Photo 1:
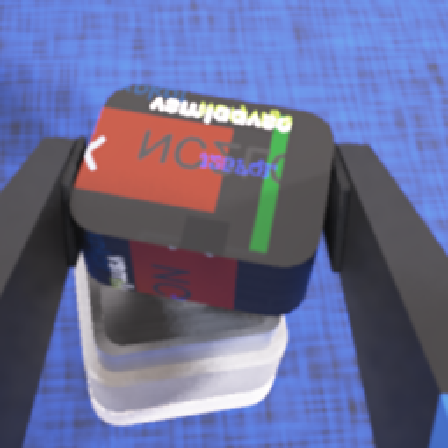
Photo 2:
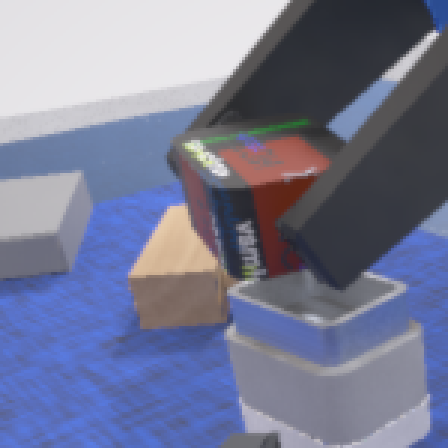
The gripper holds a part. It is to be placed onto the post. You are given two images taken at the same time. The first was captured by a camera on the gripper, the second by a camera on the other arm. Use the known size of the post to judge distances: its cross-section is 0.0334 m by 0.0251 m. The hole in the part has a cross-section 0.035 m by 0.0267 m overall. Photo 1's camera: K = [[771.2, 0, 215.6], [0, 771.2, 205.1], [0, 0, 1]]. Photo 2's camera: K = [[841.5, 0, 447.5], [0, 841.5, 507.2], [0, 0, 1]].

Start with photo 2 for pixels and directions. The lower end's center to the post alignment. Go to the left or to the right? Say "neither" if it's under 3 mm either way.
Right
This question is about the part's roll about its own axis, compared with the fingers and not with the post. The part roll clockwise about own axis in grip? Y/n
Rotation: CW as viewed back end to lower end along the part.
Yes
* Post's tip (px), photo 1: (181, 279)
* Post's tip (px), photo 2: (316, 288)
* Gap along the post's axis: 11.8 mm
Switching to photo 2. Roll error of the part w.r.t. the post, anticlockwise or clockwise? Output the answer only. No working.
Clockwise
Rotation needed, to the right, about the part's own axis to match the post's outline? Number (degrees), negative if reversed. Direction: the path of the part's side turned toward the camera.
21.8
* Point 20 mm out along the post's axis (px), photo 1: (185, 224)
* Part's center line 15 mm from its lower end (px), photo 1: (206, 176)
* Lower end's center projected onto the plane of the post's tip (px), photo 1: (201, 257)
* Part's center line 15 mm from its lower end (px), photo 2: (265, 158)
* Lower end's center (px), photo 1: (205, 226)
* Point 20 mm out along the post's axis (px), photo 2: (301, 191)
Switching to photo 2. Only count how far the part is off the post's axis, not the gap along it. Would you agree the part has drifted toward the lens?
No
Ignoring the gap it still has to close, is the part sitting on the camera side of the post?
No
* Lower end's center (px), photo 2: (279, 234)
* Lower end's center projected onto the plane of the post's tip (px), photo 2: (289, 290)
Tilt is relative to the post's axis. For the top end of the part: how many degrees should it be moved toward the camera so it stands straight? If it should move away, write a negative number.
-3.4°
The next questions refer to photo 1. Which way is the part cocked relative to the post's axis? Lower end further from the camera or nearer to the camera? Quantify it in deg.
Nearer, 1.5 deg
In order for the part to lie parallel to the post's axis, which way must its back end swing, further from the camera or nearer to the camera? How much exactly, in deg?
Nearer, 1.5 deg
